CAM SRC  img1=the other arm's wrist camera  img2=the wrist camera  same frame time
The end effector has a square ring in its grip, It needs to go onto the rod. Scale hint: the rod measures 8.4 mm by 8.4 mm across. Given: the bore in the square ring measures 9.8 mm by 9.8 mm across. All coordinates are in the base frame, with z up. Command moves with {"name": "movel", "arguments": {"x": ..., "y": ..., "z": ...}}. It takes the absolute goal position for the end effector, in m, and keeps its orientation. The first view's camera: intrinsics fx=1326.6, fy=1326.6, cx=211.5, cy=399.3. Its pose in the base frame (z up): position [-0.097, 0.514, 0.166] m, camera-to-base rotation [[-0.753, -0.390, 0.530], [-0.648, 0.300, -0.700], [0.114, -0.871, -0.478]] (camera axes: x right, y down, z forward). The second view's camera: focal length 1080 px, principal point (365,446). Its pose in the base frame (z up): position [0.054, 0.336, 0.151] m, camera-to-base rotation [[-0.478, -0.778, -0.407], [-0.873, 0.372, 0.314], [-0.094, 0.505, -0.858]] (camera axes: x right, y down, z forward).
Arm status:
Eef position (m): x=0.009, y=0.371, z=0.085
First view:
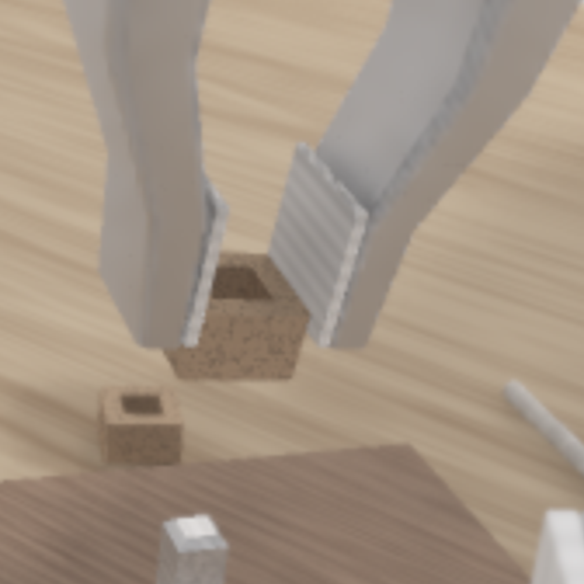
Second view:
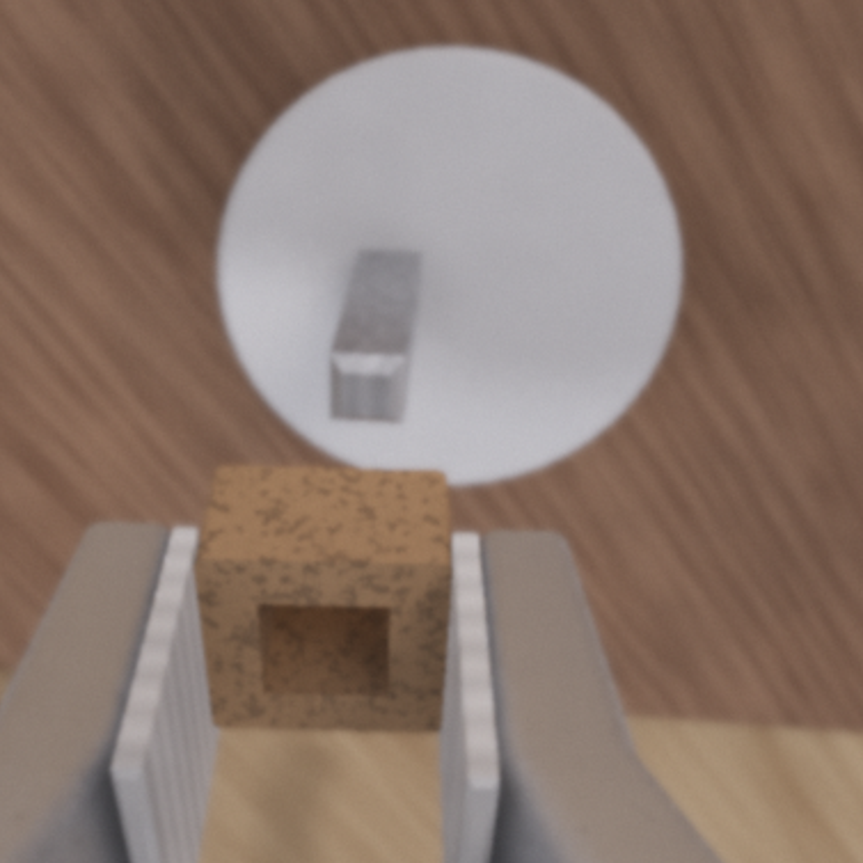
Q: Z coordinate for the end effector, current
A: 0.085 m
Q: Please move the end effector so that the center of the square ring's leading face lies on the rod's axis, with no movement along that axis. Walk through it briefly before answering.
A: Now at x=0.009, y=0.371, z=0.085
Move by x=-0.001, y=0.001, z=0.000
x: 0.009 - 0.001 = 0.008
y: 0.371 + 0.001 = 0.372
z: 0.085 + 0.000 = 0.085
So: {"name": "movel", "arguments": {"x": 0.008, "y": 0.372, "z": 0.085}}
